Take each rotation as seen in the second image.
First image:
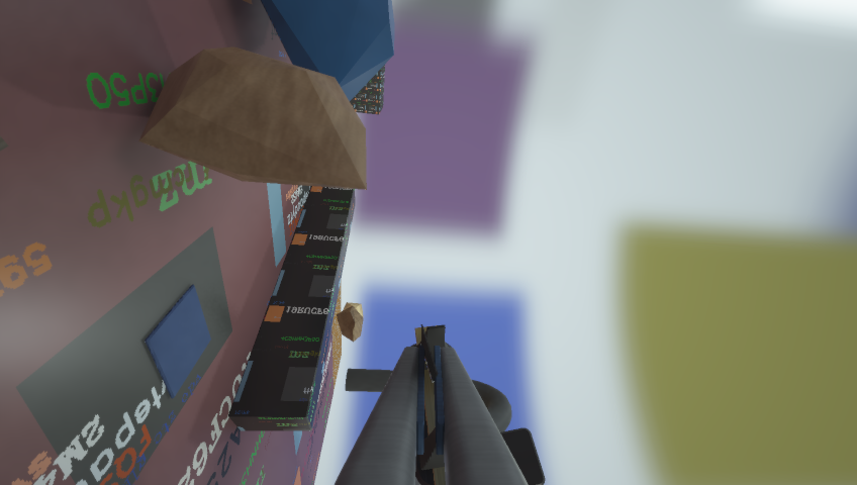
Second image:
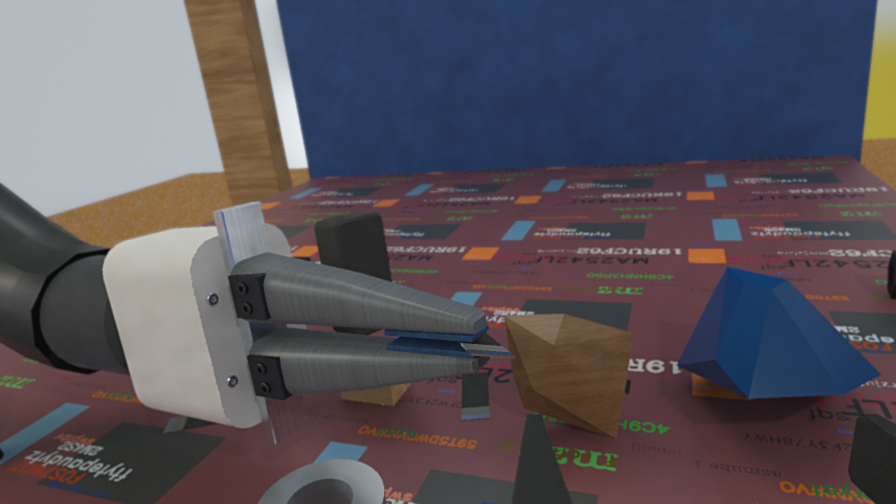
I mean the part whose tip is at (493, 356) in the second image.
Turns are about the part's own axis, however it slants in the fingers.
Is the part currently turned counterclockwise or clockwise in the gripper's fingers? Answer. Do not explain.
Clockwise

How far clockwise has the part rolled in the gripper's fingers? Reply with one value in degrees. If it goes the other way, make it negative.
19
